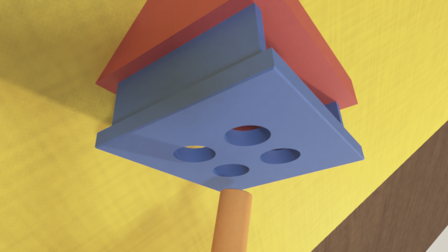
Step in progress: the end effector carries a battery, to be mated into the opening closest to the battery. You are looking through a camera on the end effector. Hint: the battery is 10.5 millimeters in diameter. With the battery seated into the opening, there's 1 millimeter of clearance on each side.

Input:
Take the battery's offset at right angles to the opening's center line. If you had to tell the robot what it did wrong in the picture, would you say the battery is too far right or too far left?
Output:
I'd say it's too far right.
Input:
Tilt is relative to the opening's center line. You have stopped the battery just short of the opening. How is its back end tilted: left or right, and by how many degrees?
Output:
Left, 11°
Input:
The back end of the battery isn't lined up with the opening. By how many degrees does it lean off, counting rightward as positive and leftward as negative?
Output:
-11°
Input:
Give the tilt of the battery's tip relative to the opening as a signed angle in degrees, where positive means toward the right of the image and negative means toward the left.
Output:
+11°
